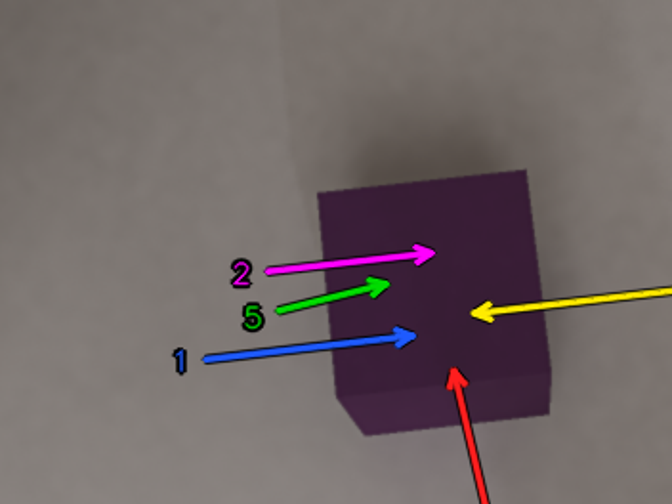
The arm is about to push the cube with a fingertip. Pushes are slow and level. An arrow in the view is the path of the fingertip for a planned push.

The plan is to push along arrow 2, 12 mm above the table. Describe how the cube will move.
It slides, and turns clockwise by about 45° (seen from above).
